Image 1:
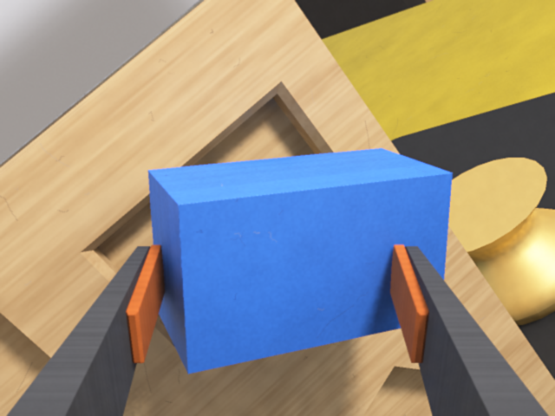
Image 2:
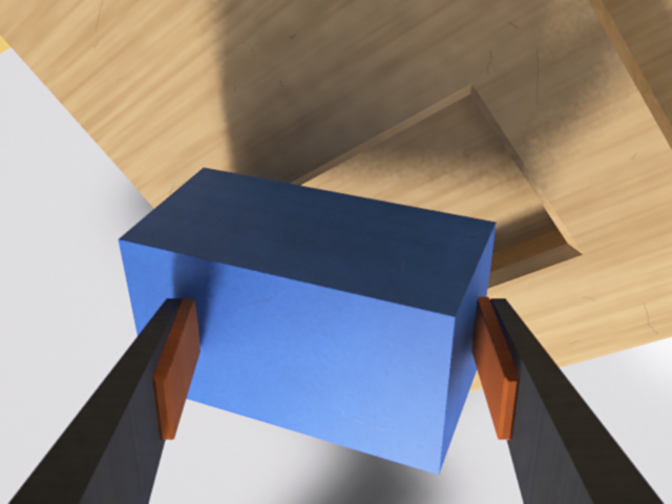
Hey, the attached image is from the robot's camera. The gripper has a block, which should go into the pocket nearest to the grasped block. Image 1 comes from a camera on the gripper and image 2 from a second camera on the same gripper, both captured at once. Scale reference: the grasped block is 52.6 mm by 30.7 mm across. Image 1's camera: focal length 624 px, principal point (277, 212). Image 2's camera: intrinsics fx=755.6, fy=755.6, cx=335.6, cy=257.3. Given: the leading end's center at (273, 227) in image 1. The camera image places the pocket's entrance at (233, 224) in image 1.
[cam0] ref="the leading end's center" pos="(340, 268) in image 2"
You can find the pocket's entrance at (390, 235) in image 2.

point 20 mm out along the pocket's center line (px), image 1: (257, 246)
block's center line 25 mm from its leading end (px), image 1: (323, 267)
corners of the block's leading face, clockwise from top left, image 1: (147, 170), (381, 148), (376, 274), (158, 312)
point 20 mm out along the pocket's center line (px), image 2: (360, 303)
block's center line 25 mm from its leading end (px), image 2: (281, 354)
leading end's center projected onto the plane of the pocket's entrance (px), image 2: (357, 234)
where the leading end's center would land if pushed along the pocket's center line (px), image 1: (259, 217)

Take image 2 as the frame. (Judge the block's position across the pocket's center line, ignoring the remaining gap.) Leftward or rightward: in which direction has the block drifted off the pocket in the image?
Leftward

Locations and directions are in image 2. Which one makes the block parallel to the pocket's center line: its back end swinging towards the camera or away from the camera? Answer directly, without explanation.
away

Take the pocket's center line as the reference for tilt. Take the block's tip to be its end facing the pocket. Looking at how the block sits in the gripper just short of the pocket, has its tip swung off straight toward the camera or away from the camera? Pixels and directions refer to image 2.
Its tip has swung 3° away from the camera.

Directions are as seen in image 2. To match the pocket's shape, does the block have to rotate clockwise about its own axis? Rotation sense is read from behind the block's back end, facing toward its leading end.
no

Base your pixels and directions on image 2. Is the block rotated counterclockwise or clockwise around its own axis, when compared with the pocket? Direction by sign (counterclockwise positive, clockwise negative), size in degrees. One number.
-36

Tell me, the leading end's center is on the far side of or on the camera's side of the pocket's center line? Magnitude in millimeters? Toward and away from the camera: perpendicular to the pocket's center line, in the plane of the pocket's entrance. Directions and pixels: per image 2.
far side, 3.2 mm

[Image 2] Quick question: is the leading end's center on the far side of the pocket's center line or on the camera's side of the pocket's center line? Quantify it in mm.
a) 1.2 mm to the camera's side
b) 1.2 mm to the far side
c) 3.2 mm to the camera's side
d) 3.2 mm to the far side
d

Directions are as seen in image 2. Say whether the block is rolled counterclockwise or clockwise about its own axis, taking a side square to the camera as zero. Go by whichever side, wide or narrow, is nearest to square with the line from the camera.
counterclockwise

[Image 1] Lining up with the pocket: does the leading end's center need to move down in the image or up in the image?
down

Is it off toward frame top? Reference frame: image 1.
Yes
